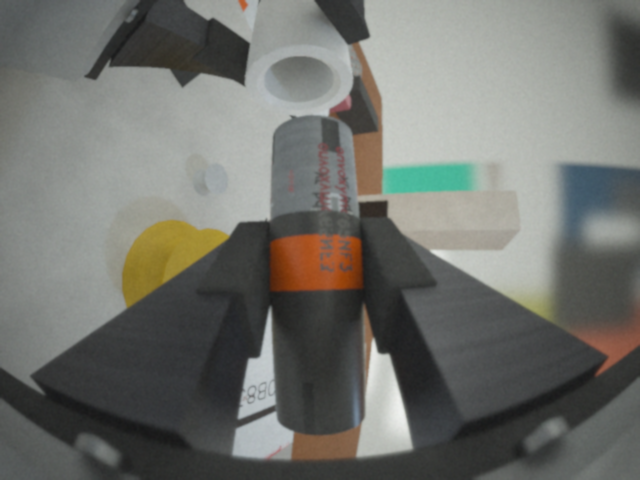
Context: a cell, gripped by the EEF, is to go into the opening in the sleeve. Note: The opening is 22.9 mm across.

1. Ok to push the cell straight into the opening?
Not yet. Shift the cell 3.3 mm left and 4.3 mm farther from the camera. Then slide it straight in.
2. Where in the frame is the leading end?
(312, 137)
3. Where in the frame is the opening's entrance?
(299, 85)
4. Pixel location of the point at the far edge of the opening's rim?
(300, 106)
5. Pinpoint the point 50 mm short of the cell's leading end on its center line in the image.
(318, 336)
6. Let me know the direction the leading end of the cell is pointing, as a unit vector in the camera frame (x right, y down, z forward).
[-0.03, -0.98, 0.20]
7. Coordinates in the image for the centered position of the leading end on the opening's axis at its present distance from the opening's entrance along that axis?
(300, 146)
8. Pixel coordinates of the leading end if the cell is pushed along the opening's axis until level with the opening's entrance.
(309, 75)
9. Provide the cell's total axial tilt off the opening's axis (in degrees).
2°
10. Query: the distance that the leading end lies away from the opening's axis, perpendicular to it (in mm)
5.4 mm
